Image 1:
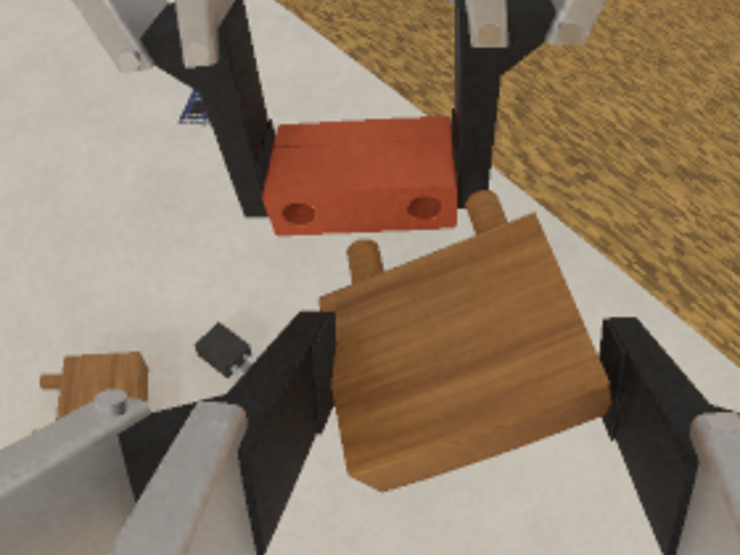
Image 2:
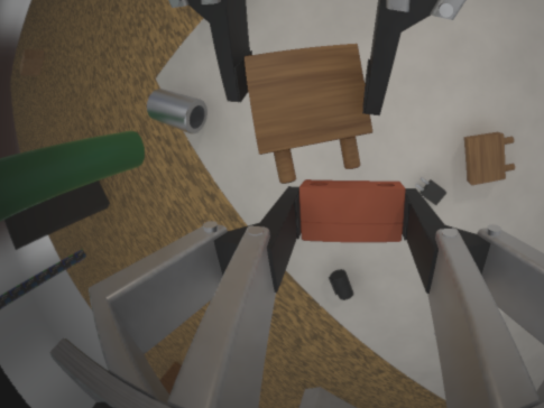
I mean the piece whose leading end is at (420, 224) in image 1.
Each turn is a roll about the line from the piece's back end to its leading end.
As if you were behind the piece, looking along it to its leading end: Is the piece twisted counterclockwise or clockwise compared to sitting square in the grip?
Counterclockwise
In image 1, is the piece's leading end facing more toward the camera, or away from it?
Away
